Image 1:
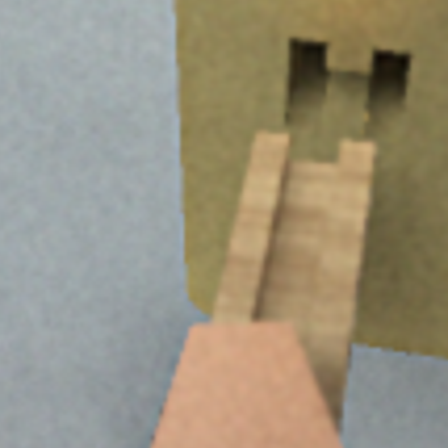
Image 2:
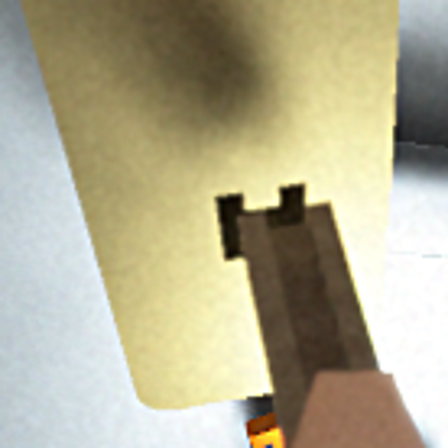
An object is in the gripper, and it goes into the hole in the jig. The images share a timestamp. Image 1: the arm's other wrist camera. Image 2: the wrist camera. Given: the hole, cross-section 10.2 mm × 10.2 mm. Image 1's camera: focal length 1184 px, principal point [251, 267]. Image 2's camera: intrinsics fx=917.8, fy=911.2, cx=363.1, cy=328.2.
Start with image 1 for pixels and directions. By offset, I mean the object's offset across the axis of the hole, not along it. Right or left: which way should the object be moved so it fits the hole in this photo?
right

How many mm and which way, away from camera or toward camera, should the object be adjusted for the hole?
3.9 mm toward the camera.
